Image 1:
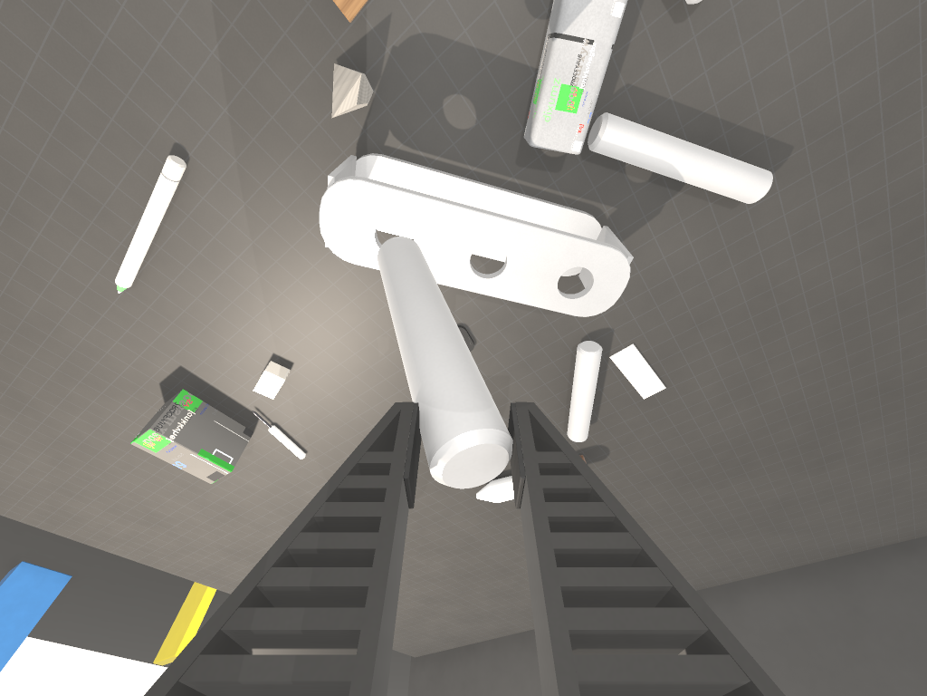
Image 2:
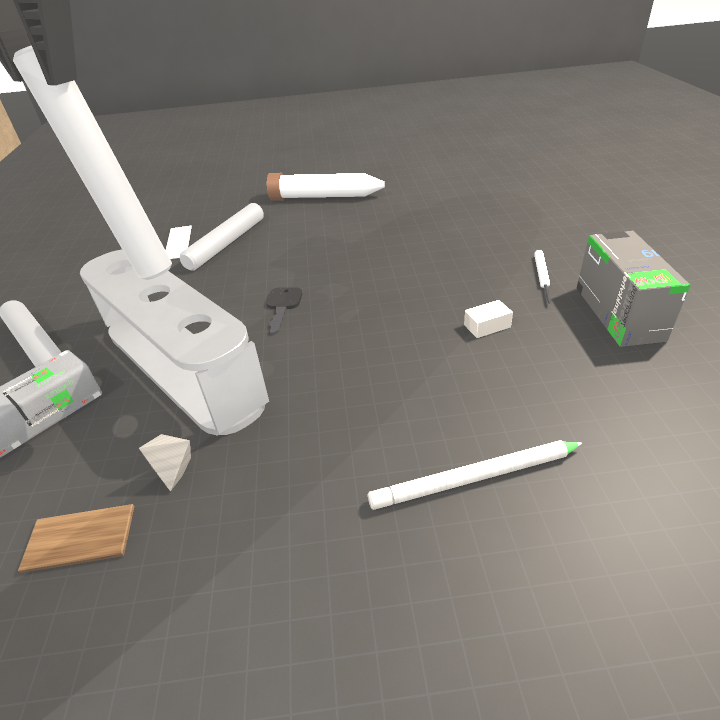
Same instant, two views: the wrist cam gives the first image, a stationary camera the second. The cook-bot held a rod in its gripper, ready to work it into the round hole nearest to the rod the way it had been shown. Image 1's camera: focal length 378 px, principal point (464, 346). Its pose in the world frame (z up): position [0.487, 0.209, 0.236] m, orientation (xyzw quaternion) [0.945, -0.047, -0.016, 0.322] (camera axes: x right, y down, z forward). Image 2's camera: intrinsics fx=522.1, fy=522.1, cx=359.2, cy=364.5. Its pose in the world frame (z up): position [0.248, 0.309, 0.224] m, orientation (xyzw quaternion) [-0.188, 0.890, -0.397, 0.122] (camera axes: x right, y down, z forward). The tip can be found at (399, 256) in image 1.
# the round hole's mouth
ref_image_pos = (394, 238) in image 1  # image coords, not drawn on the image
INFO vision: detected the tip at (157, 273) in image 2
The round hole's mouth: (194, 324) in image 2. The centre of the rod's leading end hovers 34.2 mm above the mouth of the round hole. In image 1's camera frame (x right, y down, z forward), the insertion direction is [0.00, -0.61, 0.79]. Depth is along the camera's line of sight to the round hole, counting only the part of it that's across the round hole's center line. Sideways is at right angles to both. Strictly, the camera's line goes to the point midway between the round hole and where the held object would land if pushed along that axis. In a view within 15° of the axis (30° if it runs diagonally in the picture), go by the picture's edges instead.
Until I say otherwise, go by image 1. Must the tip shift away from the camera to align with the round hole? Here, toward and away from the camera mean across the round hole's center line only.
yes
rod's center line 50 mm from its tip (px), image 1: (423, 321)
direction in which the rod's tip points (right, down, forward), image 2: [0.30, 0.81, 0.51]
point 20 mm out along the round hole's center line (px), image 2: (184, 294)
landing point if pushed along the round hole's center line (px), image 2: (176, 326)
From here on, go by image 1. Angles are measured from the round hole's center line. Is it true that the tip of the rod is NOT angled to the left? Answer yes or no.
no
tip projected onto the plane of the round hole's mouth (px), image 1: (409, 226)
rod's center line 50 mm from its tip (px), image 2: (104, 177)
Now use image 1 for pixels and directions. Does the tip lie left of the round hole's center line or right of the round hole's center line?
right
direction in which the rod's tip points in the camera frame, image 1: [-0.28, -0.59, 0.76]
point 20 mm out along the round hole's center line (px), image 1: (387, 255)
